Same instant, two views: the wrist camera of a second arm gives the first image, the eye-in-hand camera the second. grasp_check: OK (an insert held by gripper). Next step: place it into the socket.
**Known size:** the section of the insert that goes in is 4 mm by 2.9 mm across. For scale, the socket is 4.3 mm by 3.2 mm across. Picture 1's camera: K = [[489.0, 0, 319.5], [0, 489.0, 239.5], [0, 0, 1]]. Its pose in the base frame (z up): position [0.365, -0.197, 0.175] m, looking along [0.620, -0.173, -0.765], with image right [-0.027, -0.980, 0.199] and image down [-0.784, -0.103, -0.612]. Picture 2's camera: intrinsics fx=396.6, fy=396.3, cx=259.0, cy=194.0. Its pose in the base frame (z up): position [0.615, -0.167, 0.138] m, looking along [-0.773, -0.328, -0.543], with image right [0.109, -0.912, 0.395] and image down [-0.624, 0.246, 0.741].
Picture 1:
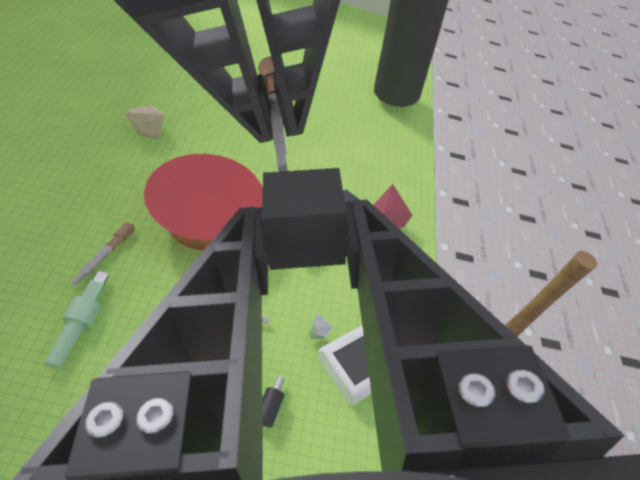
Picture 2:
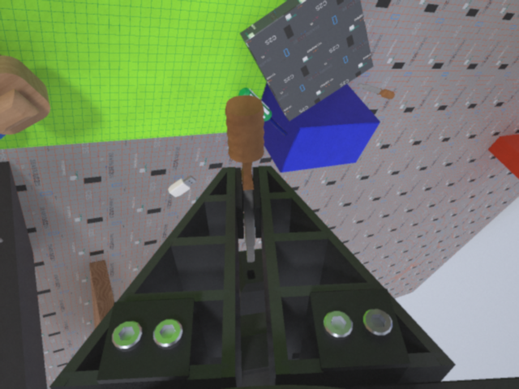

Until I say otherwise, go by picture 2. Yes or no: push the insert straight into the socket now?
No. Swing the insert's back end 3° right, pivoting on its tip. Roll it 5° counterclockwise, as seen from its back end. Shift the insert 1 mm right and 2 mm closer to the camera. Then push it straight in.
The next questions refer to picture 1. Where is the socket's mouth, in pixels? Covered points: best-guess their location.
(282, 183)
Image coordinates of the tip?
(282, 170)
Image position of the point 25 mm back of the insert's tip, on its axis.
(277, 127)
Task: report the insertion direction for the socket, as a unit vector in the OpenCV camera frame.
[0.07, 0.72, -0.69]
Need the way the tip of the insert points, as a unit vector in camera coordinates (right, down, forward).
[0.12, 0.70, -0.70]
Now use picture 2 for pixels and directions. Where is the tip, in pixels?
(250, 258)
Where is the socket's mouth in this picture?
(251, 274)
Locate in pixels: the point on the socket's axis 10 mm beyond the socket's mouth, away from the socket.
(251, 260)
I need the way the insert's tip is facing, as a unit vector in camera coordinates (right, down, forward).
[0.01, 0.70, 0.72]
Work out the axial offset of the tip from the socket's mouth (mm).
9
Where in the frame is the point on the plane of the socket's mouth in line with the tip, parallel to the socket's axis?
(250, 270)
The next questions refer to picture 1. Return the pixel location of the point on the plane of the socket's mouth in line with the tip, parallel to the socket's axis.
(283, 188)
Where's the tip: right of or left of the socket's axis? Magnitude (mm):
0 mm
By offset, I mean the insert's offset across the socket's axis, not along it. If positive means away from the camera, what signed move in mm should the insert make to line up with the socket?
-2 mm
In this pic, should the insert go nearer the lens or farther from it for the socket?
Nearer
